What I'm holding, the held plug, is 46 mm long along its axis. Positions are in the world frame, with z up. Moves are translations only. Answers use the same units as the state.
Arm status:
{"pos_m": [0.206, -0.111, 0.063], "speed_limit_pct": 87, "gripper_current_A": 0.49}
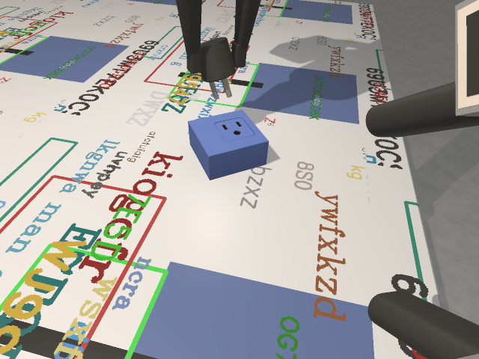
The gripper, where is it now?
[0.206, -0.111, 0.063]
